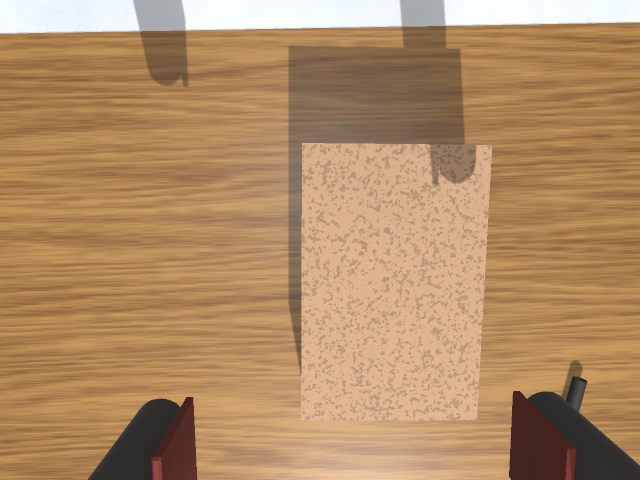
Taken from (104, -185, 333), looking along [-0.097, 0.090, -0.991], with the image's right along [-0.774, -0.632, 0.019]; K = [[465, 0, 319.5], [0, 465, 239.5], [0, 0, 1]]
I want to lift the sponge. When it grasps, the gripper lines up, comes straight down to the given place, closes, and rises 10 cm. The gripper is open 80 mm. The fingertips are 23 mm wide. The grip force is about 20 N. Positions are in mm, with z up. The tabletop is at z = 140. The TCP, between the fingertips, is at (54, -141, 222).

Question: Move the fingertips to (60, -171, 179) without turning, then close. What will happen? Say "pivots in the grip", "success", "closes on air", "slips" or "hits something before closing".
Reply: closes on air
